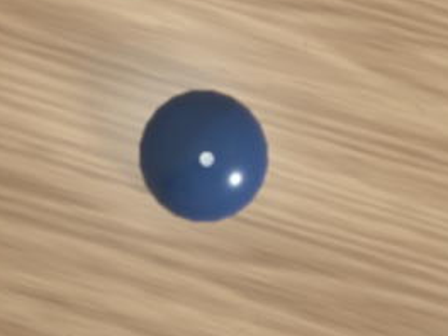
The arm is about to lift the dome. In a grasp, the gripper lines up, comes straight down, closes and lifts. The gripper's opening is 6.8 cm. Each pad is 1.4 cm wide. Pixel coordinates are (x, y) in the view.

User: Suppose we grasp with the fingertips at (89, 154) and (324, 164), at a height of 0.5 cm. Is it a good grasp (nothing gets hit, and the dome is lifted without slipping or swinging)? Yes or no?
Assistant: Yes
